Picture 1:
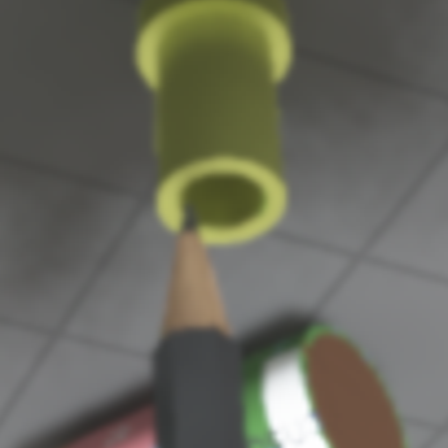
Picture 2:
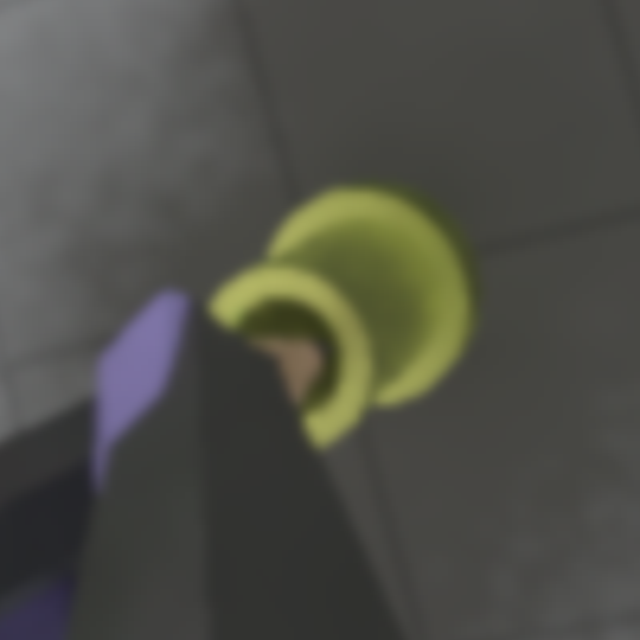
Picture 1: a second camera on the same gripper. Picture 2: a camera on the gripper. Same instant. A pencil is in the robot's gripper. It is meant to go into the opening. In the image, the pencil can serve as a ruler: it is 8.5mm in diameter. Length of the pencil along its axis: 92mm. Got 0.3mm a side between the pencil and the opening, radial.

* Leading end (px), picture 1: (187, 205)
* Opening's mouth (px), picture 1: (221, 202)
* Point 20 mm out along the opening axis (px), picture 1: (229, 361)
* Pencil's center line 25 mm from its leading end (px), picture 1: (199, 421)
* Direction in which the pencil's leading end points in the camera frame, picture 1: [-0.06, -0.70, 0.71]
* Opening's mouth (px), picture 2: (283, 359)
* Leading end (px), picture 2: (322, 348)
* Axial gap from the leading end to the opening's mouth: 1.4 mm
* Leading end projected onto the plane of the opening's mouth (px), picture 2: (328, 343)
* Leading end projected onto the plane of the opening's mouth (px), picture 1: (187, 195)
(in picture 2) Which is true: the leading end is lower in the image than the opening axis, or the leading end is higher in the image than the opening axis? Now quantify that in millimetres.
Higher, 1.4 mm
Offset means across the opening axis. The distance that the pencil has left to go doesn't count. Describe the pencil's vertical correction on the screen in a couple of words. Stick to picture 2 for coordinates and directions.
Move it down
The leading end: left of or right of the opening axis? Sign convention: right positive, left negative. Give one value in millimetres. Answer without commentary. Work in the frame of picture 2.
3.5
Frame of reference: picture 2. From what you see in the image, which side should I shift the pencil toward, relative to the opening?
The left
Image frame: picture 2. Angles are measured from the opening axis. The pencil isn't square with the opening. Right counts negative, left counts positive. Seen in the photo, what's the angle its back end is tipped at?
3°
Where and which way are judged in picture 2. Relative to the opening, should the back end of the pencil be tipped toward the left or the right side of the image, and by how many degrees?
Toward the right side, 3 degrees
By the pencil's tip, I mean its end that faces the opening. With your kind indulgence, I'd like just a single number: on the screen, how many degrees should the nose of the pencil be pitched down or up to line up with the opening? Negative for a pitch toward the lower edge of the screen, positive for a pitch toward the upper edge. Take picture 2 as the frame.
+2°
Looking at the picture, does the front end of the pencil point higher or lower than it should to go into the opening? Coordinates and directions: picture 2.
lower
